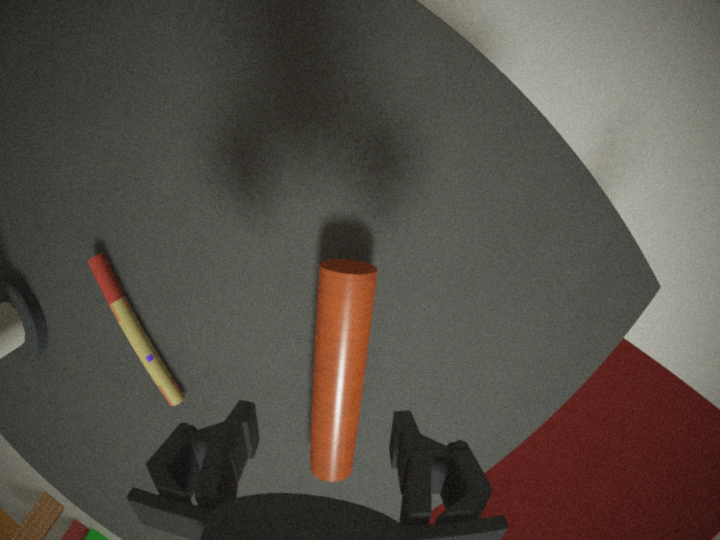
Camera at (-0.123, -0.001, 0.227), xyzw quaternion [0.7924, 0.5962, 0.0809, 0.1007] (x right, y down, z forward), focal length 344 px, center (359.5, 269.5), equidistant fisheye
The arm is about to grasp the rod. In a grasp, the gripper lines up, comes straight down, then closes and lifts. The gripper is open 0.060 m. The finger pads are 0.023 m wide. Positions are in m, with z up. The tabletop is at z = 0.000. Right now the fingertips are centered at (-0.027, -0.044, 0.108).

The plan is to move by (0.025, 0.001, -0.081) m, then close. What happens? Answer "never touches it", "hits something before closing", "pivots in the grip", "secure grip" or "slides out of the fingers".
slides out of the fingers

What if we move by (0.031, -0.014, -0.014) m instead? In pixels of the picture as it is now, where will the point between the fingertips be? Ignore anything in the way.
(319, 455)

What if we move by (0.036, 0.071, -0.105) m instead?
(441, 346)

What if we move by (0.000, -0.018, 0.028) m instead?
(275, 478)

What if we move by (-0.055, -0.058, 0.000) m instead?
(160, 347)

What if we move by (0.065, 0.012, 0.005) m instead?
(384, 510)

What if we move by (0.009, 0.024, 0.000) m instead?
(380, 431)

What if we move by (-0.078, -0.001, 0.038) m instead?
(213, 295)

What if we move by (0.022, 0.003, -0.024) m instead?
(345, 426)
